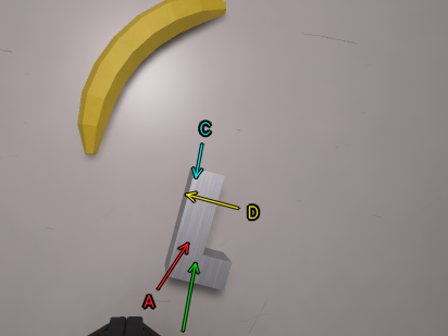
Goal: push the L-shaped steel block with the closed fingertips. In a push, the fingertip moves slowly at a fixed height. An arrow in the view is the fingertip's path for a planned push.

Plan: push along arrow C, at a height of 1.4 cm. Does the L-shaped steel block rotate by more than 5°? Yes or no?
No
